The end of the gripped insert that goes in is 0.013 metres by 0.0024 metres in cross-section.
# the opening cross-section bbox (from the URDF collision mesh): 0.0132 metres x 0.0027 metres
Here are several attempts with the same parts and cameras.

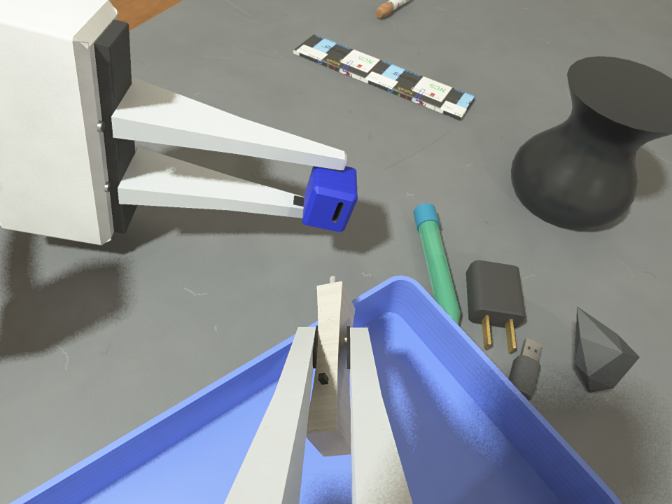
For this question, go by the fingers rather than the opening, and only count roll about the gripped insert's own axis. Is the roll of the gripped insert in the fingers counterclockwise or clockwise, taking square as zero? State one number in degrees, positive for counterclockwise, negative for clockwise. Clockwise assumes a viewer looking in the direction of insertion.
17.7

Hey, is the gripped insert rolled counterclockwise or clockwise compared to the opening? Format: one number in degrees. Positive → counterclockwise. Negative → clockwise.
34.1

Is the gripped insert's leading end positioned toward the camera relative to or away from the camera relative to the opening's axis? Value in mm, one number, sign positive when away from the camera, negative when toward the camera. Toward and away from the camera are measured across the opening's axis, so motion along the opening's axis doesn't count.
0.0

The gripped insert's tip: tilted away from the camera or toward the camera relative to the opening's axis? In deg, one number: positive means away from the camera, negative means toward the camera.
1.8
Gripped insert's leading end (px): (337, 285)
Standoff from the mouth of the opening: 45.6 mm

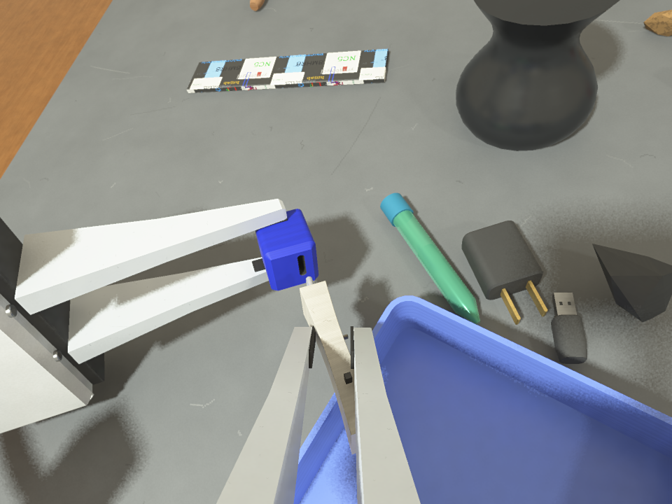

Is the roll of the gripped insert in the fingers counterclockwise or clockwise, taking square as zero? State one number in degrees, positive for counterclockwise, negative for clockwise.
1.9

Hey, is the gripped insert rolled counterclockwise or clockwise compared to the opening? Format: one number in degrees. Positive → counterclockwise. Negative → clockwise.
0.0

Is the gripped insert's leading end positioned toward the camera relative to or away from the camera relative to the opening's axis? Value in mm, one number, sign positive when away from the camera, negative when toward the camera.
0.0

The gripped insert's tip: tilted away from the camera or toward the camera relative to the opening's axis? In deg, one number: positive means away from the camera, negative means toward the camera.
0.0
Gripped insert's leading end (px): (309, 285)
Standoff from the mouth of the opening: 11.7 mm

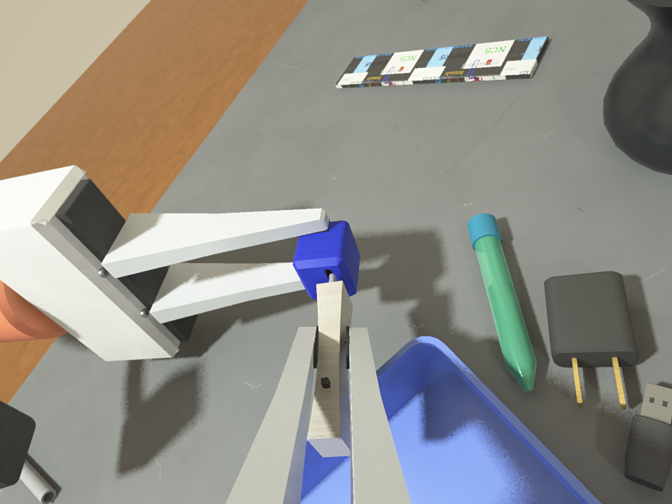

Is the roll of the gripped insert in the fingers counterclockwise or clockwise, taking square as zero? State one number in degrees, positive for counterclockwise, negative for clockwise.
13.9

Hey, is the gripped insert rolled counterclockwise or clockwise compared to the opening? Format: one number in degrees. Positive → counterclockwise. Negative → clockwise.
-1.8

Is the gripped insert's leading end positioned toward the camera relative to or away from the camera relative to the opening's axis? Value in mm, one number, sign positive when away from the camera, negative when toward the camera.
-0.9

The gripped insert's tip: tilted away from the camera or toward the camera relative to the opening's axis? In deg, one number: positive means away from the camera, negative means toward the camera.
-0.4
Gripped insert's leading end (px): (335, 282)
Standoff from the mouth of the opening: 1.8 mm

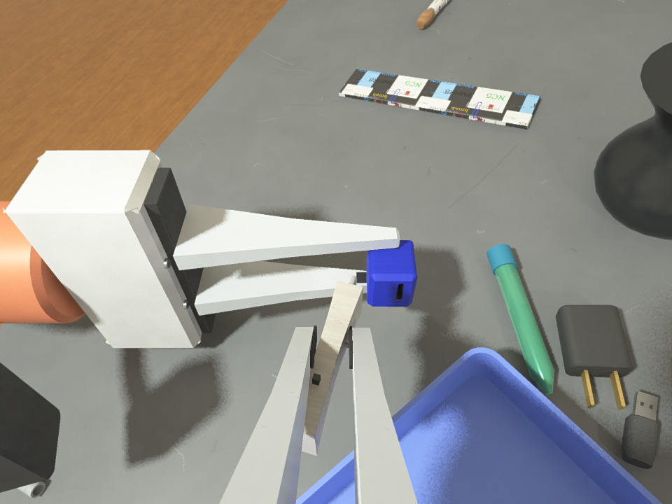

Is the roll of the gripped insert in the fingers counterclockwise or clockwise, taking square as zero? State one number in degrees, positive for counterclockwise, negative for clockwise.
-0.1

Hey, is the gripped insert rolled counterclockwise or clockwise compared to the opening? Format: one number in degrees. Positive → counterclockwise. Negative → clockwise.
0.0

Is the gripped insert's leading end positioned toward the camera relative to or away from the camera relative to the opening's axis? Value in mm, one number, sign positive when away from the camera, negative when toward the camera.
-27.3

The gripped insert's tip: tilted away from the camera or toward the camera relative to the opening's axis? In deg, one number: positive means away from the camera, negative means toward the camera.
2.1
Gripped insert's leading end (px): (353, 284)
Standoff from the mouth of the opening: 14.5 mm

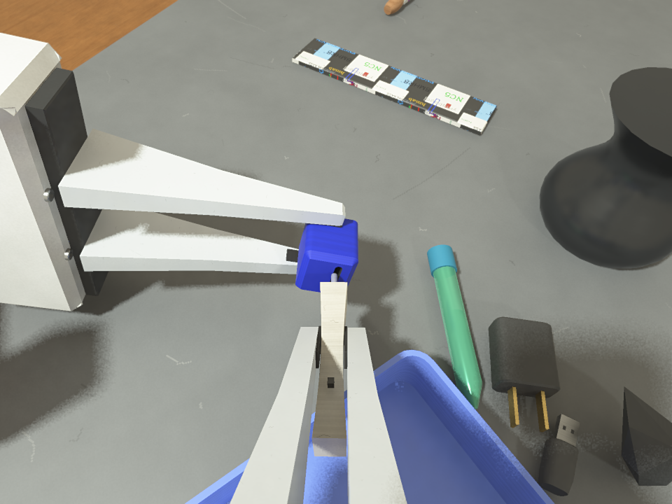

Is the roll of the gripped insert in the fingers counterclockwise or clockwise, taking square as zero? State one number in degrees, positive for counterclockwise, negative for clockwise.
0.0

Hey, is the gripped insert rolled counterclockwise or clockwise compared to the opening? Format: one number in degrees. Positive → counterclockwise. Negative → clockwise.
13.9

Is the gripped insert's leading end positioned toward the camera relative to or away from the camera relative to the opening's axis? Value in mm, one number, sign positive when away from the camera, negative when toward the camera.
1.9

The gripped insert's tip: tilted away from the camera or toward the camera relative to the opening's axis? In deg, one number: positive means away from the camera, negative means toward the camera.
0.0
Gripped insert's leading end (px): (334, 282)
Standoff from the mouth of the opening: 1.5 mm

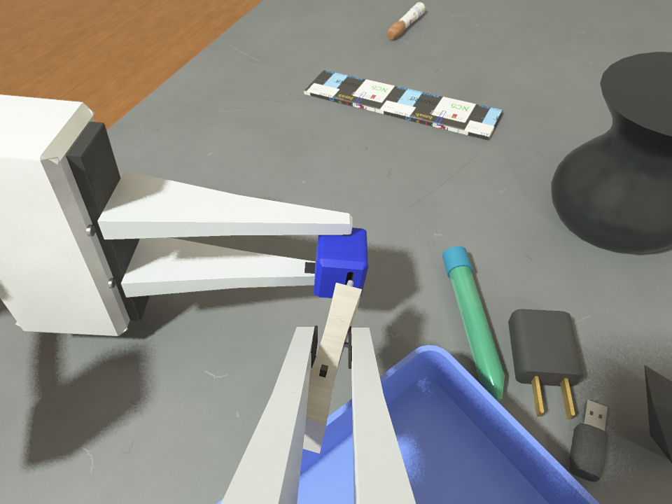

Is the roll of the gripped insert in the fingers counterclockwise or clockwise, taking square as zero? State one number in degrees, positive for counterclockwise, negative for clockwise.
-8.0

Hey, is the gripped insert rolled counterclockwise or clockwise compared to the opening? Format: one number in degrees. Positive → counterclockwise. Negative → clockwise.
-1.0

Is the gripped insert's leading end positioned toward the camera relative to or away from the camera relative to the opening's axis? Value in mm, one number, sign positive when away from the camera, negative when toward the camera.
-5.2

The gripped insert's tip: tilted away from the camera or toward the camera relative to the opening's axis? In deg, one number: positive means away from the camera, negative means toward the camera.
7.4
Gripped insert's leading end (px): (348, 290)
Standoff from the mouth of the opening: 9.2 mm

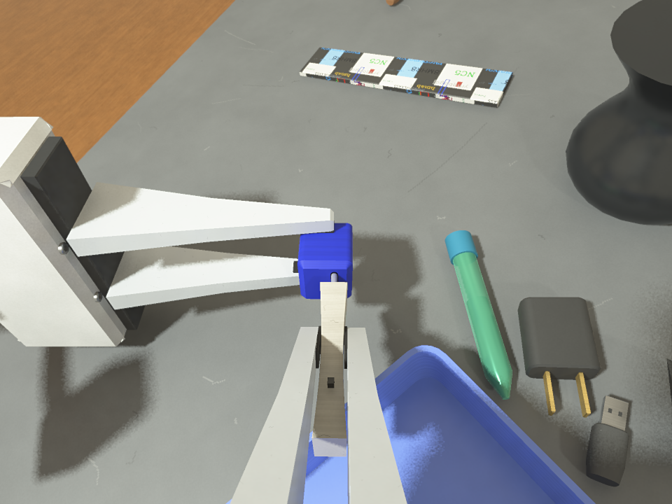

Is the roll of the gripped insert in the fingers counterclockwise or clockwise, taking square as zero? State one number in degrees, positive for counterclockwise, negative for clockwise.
0.0

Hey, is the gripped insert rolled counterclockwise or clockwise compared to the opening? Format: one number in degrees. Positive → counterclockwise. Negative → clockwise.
0.0

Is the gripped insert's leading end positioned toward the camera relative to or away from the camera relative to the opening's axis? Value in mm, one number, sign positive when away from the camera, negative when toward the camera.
0.0

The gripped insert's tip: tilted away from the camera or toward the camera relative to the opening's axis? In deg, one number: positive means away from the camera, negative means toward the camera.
0.0
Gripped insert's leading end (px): (334, 282)
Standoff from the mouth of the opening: 0.1 mm

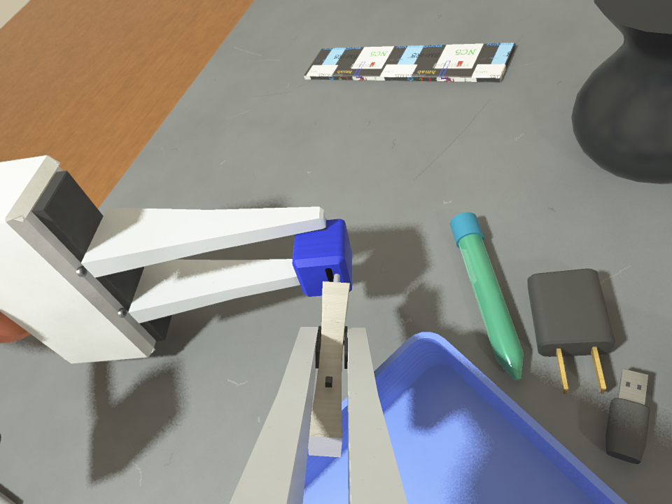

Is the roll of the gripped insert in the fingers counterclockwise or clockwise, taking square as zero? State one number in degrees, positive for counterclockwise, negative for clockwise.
-1.7

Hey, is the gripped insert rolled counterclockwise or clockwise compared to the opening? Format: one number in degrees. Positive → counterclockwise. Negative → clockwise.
-10.9

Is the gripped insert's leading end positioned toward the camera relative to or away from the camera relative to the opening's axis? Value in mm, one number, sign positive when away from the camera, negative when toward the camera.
-1.7

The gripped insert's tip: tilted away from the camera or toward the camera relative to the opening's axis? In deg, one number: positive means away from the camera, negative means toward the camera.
1.0
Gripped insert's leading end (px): (336, 282)
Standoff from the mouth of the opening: 3.8 mm
